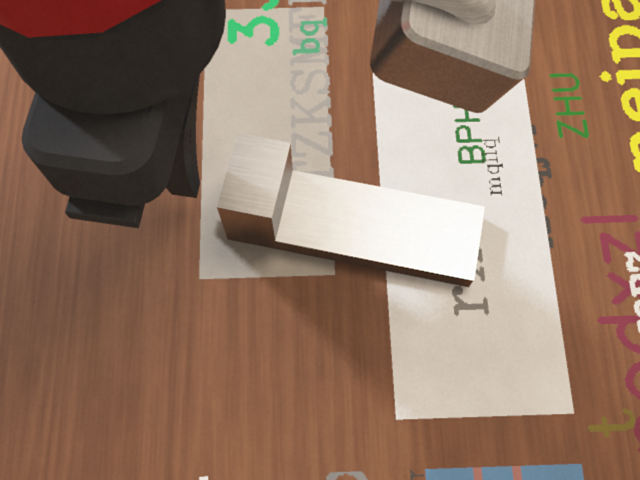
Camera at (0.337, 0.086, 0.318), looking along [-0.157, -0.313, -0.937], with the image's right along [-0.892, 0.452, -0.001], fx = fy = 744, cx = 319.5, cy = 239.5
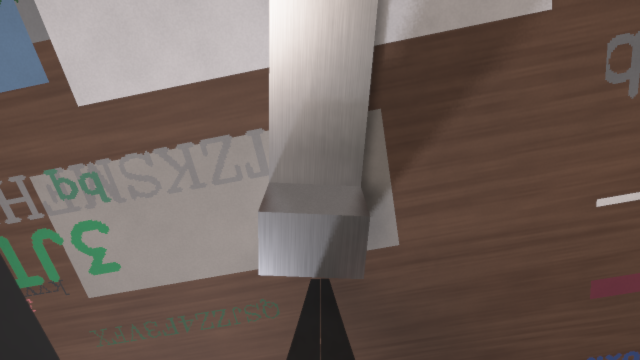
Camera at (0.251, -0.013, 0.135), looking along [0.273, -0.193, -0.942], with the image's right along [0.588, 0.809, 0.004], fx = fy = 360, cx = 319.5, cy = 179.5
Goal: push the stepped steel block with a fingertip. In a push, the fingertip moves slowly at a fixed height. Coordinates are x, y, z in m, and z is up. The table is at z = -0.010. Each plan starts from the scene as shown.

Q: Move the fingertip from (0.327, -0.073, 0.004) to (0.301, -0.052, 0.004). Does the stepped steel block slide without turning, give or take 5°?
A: Yes.

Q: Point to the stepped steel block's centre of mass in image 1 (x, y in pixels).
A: (322, 211)

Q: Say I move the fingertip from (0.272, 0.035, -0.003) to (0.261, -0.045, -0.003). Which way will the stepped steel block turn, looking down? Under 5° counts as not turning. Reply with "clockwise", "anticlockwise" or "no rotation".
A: anticlockwise

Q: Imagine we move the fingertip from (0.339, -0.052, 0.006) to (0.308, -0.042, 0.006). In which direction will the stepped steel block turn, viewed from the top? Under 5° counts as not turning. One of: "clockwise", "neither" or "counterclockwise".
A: neither

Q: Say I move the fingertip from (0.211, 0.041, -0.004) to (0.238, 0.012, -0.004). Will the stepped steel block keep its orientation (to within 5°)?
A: Yes

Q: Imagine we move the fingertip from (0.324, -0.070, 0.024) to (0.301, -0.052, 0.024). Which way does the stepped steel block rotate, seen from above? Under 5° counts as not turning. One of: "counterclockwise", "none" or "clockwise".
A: none

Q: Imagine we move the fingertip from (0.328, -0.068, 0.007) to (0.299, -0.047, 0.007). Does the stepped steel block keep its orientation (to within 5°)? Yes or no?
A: Yes

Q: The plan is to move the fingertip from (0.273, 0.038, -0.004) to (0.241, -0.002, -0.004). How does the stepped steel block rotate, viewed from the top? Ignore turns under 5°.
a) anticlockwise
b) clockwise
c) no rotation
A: a

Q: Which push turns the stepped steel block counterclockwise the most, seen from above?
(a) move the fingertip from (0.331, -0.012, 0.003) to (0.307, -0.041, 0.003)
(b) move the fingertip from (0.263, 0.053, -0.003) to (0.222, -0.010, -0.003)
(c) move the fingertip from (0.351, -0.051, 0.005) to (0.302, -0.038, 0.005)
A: (b)

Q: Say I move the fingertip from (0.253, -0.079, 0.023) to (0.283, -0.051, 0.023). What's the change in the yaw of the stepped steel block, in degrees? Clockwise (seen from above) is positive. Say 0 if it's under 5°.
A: -10
